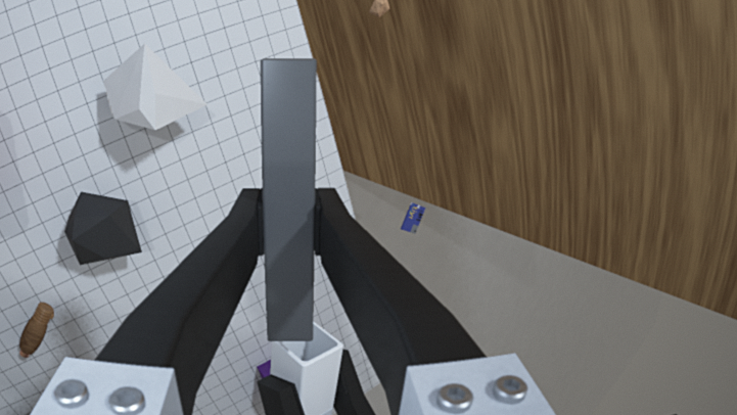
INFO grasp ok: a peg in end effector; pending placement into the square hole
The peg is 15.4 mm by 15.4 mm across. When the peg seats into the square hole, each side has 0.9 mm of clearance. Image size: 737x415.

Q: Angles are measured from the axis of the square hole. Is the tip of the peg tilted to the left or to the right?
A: The tip is tilted to the right.

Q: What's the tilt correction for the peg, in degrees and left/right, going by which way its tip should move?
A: 4° left

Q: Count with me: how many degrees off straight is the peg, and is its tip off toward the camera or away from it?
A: 4 degrees, toward the camera.

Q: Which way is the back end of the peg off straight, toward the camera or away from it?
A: Away from the camera, by 4°.

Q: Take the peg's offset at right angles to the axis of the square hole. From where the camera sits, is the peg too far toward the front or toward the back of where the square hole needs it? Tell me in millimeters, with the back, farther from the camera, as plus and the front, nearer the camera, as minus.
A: -6 mm

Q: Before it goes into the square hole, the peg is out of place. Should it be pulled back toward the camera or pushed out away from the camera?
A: Pushed out

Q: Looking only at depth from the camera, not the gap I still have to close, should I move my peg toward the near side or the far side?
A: Toward the far side.

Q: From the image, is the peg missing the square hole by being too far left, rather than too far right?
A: Yes
